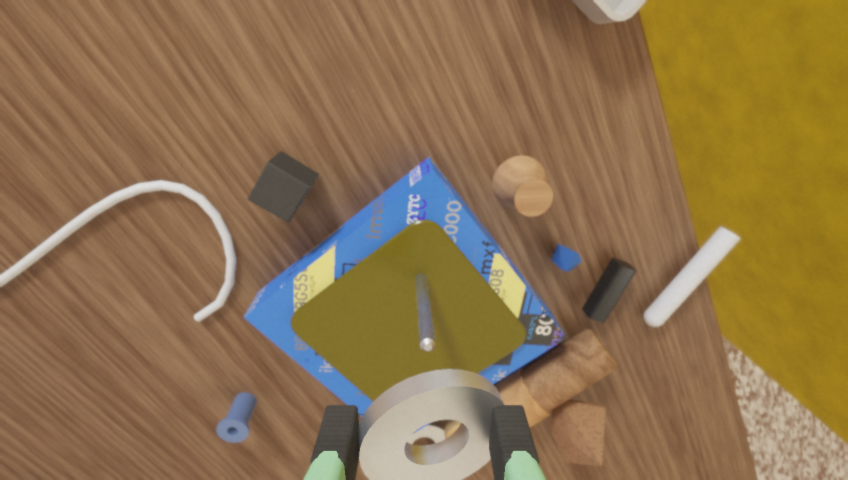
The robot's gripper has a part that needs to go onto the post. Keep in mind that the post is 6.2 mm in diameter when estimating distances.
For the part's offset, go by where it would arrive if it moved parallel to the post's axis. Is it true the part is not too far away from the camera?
Yes
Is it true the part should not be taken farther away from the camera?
No
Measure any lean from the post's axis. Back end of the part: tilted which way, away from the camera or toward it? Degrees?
Away from the camera, 6.1°
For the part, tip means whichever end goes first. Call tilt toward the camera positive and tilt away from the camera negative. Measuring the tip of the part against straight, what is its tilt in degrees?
+6.1°
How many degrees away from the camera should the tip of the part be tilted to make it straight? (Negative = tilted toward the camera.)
6.1°
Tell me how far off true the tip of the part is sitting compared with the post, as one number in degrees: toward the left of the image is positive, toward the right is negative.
10.2°
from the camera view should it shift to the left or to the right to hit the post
to the right
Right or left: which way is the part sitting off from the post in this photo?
left
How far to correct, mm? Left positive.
-1.1 mm
